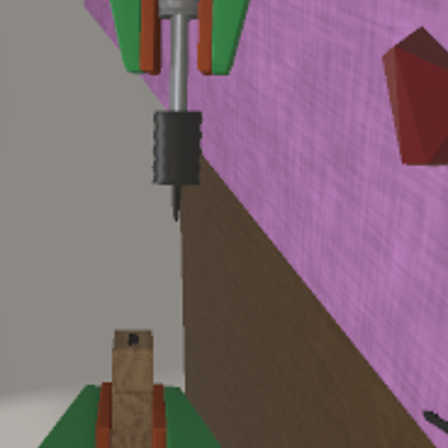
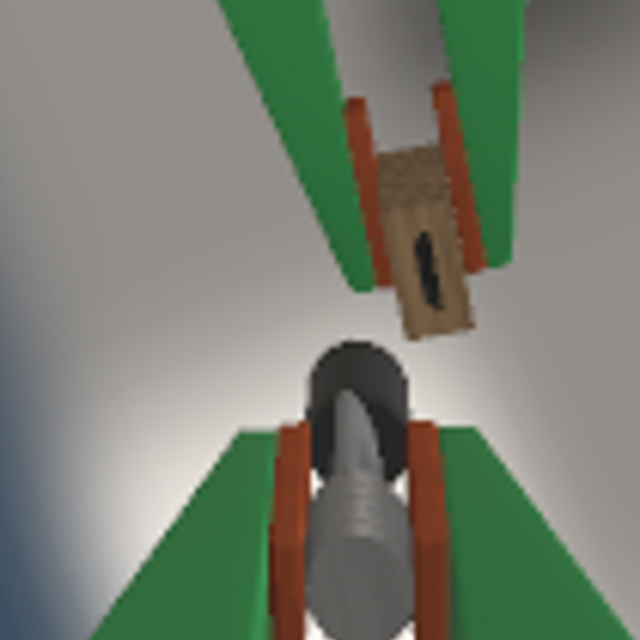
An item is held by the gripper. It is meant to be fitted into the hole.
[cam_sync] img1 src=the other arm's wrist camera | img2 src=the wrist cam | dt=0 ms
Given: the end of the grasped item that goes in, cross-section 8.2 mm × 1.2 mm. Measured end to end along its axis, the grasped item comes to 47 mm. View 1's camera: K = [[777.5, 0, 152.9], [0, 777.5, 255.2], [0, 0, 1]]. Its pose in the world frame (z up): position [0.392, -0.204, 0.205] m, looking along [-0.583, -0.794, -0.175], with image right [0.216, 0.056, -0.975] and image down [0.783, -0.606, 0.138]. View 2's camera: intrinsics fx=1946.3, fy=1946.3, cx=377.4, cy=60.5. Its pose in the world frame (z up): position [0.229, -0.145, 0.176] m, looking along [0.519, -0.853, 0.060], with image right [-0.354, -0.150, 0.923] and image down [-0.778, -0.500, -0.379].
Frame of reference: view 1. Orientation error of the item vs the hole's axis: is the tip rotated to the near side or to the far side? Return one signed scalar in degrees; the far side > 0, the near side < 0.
2
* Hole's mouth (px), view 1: (133, 339)
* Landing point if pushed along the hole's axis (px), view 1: (172, 339)
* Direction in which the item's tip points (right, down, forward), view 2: [-0.01, -0.19, 0.98]
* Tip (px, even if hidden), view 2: (357, 365)
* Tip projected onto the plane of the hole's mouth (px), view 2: (357, 283)
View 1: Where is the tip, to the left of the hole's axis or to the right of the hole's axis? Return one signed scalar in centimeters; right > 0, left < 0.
0.75
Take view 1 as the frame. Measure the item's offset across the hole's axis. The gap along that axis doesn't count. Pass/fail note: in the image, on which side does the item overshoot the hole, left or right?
Right
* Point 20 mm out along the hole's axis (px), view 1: (135, 235)
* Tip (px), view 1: (175, 219)
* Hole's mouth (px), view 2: (427, 272)
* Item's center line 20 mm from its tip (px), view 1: (178, 111)
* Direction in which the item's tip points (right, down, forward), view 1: [-0.02, 0.98, 0.18]
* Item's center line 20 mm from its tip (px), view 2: (358, 447)
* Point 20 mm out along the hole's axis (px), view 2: (435, 340)
